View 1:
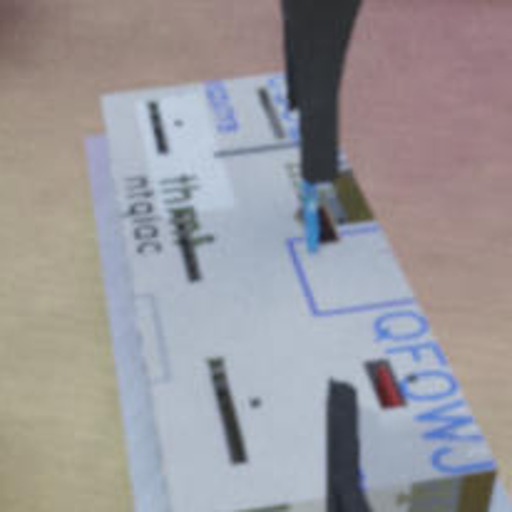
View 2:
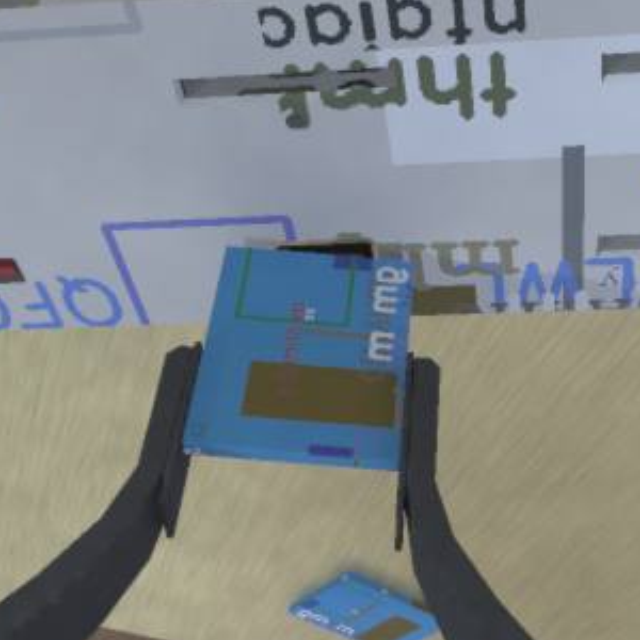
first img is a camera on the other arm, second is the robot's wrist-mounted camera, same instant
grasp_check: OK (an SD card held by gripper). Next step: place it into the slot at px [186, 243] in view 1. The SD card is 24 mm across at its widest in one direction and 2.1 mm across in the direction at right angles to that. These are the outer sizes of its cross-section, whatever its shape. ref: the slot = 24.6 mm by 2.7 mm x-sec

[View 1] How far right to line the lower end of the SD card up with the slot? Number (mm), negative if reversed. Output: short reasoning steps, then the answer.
Leading end at [309, 217], slot at [186, 243]
Gap along the axis ≈ 2.2 mm
Pushed straight in, it lands at [309, 226]
Its miss has a component of 122.6 px right
Scale that way ≈ 4.93 px/mm
Offset = 122.6 / 4.93 = 24.9 mm
Answer: -24.9
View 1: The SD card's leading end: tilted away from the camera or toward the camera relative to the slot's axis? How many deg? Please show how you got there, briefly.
If it were straight, the SD card would be seen about 56° from end-on
It's seen about 55° from end-on
Its tail end leans 56 - 55 = 1° toward the camera, so its leading end points away from the camera
Answer: Away, 1 deg
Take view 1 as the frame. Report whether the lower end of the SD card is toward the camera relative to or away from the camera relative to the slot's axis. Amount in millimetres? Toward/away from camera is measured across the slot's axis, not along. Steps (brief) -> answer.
View 1: leading end at [309, 217], slot at [186, 243]
View 2: leading end at [320, 258], slot at [286, 86]
Let g be the gap along the axis, d the offset away from view 1's camera, and s the offset to the right in view 1
s ≈ 24.9 mm
In view 1 it looks 3.0 mm out along the axis: 0.81 g + 0.58 d - 0.04 s = 3.0
In view 2 it looks 8.2 mm across the axis (right is positive): 0.98 d + 0.17 s = 8.2
Solving: g = 2.0 mm, d = 4.0 mm
Answer: Away, 4.0 mm
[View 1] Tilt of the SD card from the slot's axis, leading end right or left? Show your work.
Leading end at [309, 217]
10 mm back along its center line: [308, 175]
If it were straight, that would be at [309, 175]
The difference has a component of 1.7 px left
At about 5.13 px/mm, that's 1.7 / 5.13 = 0.3 mm
Its tail end leans asin(0.3 / 10) = 2° that way, so its leading end points right
Answer: Right
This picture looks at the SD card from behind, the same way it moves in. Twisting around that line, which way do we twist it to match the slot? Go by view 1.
Counterclockwise.
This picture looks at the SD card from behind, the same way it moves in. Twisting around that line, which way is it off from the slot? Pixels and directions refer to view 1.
Clockwise.
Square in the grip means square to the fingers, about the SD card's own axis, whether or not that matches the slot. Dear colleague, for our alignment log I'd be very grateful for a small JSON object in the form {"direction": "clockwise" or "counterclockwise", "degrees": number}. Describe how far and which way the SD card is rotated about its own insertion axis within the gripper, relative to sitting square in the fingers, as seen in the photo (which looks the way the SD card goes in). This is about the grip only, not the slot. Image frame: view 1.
{"direction": "clockwise", "degrees": 3}
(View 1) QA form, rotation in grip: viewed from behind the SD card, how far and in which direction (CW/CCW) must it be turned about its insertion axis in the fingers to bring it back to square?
3° CCW
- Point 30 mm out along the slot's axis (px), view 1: [174, 107]
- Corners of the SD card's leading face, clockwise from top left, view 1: [300, 185], [310, 184], [318, 253], [307, 253]
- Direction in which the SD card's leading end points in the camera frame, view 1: [0.08, 0.70, 0.71]
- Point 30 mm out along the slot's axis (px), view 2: [250, 279]
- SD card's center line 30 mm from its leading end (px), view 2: [293, 444]
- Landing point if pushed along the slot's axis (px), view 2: [322, 246]
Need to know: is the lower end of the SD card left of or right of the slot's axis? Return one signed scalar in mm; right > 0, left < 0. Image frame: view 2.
+7.2
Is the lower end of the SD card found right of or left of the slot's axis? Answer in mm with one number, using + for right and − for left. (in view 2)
+7.2
